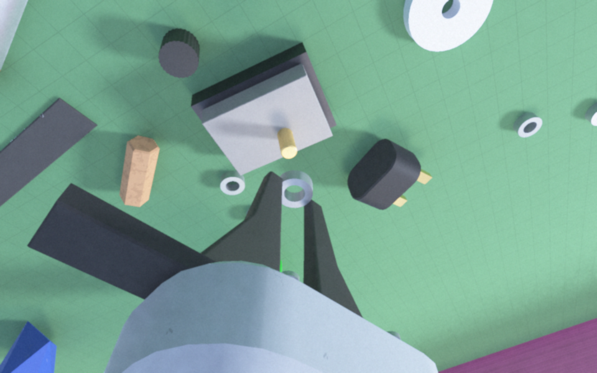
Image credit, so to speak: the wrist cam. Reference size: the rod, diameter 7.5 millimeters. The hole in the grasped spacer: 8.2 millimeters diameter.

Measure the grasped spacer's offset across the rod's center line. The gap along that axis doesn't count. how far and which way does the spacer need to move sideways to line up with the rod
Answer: 0.7 mm right
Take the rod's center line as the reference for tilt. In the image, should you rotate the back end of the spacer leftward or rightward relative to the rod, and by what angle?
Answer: Rightward, 8°
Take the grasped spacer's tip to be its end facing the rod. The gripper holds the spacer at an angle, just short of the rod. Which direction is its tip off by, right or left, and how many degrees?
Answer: Right, 8 degrees
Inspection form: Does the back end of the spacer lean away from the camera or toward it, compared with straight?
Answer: The back end leans 8° toward the camera.
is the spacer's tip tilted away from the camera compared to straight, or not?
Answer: yes
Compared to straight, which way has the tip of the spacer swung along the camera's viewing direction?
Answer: Away from the camera
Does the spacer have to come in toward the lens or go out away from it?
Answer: out
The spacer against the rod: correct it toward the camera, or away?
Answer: away
